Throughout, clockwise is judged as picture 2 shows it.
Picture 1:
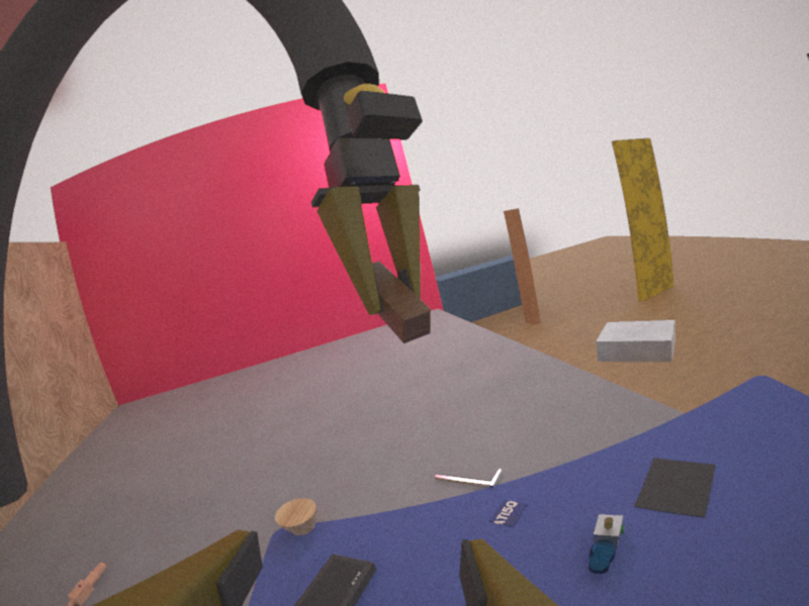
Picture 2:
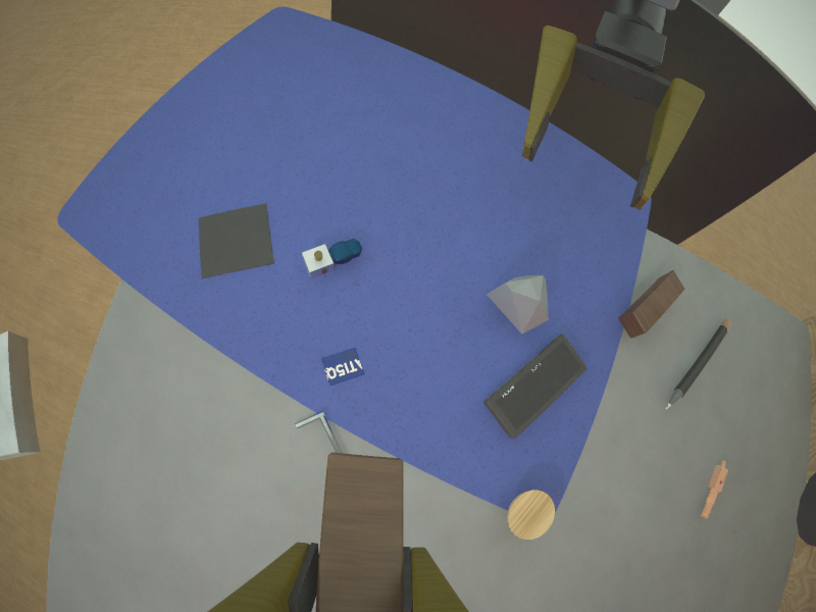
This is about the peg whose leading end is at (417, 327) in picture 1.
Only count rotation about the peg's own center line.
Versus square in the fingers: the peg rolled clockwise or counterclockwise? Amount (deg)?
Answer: Clockwise, 9.5 degrees
